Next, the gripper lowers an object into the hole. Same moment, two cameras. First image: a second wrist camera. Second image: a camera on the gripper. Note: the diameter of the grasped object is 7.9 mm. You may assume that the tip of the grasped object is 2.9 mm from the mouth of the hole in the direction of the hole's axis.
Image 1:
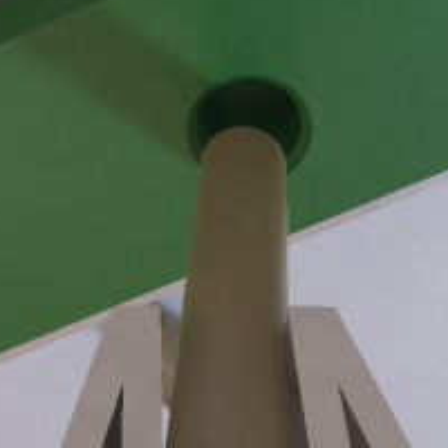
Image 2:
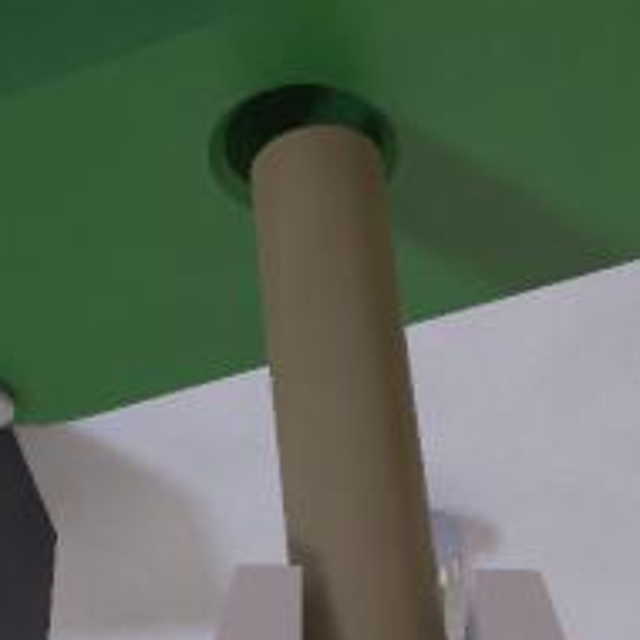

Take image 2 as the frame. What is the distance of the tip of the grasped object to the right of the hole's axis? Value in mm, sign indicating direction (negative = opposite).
0.8
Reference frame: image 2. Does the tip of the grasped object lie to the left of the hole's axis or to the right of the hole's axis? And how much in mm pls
Right, 0.8 mm
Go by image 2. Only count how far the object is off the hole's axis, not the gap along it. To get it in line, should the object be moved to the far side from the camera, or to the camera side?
To the far side from the camera, 2.0 mm.
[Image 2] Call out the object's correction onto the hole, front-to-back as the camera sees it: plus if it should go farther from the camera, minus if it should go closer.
+2.0 mm
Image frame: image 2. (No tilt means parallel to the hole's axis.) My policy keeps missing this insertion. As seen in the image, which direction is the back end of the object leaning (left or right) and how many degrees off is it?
Right, 5 degrees
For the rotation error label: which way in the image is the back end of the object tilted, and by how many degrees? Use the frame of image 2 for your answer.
Right, 5°
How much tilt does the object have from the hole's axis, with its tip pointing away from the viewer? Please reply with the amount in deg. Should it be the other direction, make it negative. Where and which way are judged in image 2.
-4
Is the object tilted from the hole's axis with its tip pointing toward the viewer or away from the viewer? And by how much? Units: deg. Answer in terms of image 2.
Toward, 4°
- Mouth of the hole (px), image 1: x=249, y=130
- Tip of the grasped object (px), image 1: x=243, y=164
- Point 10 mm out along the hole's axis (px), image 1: x=257, y=184
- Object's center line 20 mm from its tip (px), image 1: x=237, y=272
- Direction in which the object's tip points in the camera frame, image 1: [0.09, -0.25, 0.96]
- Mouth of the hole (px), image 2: x=303, y=154
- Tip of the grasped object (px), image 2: x=316, y=164
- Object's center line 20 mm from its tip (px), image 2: x=348, y=443
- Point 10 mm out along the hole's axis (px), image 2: x=303, y=276
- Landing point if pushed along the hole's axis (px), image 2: x=315, y=130
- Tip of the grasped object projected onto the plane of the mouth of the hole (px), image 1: x=241, y=149
